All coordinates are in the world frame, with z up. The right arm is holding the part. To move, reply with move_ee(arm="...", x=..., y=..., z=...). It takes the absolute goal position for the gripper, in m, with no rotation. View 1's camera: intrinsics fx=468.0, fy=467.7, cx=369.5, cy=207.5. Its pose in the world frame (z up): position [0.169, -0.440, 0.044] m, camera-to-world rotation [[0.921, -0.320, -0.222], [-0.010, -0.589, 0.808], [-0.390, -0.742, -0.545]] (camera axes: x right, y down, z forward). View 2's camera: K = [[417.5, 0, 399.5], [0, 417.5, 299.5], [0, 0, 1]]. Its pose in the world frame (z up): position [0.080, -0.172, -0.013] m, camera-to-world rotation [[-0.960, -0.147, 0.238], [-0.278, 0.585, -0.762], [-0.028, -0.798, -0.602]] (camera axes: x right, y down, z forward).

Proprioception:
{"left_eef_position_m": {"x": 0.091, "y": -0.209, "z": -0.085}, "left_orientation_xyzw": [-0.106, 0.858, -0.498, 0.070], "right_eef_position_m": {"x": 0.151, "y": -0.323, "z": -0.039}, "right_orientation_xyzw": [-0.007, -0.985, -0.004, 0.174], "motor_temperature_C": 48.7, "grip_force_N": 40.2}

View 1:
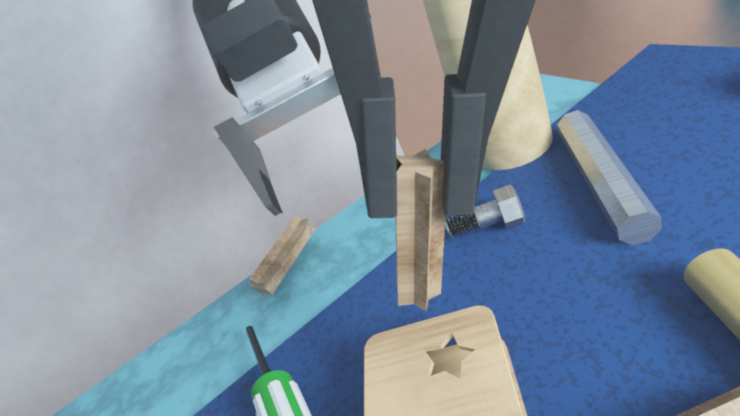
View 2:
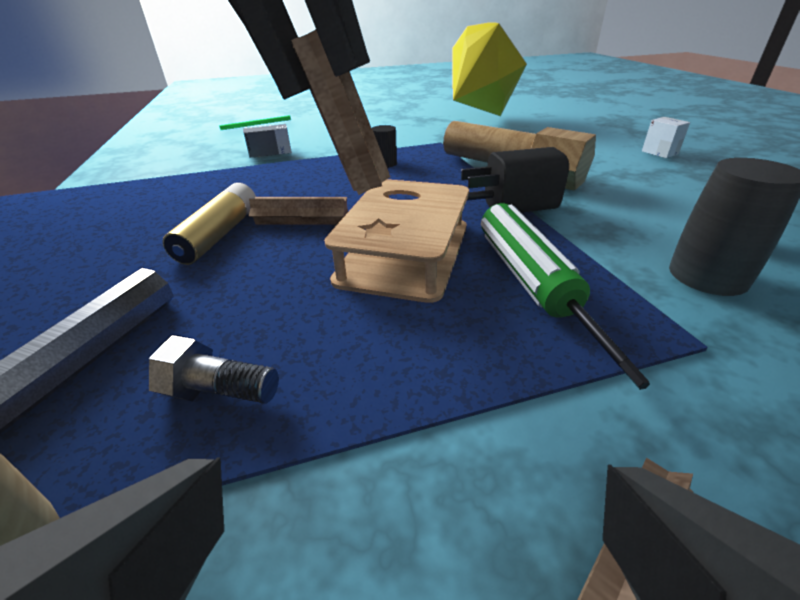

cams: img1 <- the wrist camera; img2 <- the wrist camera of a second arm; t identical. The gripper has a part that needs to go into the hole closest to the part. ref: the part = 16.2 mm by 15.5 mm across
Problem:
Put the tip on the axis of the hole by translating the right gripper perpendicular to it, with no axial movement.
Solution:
move_ee(arm="right", x=0.153, y=-0.334, z=-0.039)

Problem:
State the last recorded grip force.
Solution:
40.2 N
